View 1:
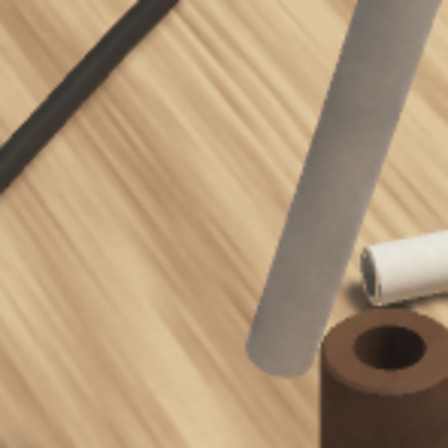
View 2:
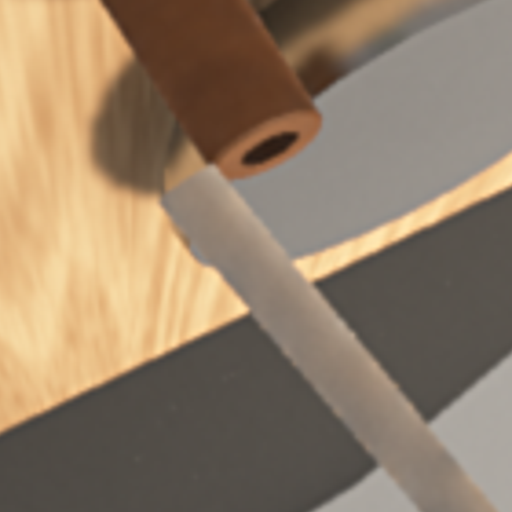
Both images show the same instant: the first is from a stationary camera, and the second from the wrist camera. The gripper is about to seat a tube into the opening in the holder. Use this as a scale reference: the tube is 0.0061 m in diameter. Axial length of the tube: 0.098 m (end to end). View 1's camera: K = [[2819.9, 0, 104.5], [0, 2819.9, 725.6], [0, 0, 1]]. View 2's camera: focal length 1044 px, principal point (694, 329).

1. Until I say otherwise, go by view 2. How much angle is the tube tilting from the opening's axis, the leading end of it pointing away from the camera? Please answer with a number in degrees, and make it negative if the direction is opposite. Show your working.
If it were straight, the tube would be seen about 71° from end-on
It's seen about 84° from end-on
Its back end leans 84 - 71 = 13° away from the camera, so its leading end points towards the camera
So: -13
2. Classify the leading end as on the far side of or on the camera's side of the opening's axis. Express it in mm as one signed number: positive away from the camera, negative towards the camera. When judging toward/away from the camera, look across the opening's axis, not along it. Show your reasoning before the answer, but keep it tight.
View 2: leading end at (185, 183), opening at (270, 148)
View 1: leading end at (279, 352), opening at (389, 347)
Let g be the gap along the axis, d the offset away from view 2's camera, and s the offset to the right in view 2
s ≈ -8.4 mm
In view 2 it looks -0.8 mm out along the axis: 0.95 g + 0.32 d + 0.01 s = -0.8
In view 1 it looks -0.6 mm out along the axis: 0.79 g - 0.44 d + 0.42 s = -0.6
Solving: g = 0.9 mm, d = -5.0 mm
So: -5.0
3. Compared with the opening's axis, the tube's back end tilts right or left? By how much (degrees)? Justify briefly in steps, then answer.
Leading end at (185, 183)
30 mm back along its center line: (388, 426)
If it were straight, that would be at (359, 451)
The difference has a component of 36.1 px right
At about 10.69 px/mm, that's 36.1 / 10.69 = 3.4 mm
Its back end leans asin(3.4 / 30) = 7° that way, so its leading end points left
So: Right, 7°
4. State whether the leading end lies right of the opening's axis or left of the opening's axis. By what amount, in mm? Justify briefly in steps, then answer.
Leading end at (185, 183), opening at (270, 148)
Gap along the axis ≈ 1.0 mm
Pushed straight in, it lands at (180, 175)
Its miss has a component of 90.0 px left
Scale that way ≈ 10.74 px/mm
Offset = 90.0 / 10.74 = 8.4 mm
So: Left, 8.4 mm
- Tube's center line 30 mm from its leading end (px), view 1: (371, 83)
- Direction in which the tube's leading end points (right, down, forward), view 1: [-0.19, 0.60, 0.77]
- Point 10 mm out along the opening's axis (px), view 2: (324, 232)
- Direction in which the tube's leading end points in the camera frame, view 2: [-0.56, -0.79, -0.27]
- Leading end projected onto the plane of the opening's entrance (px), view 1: (279, 361)
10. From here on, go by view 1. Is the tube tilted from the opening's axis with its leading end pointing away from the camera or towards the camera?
Away
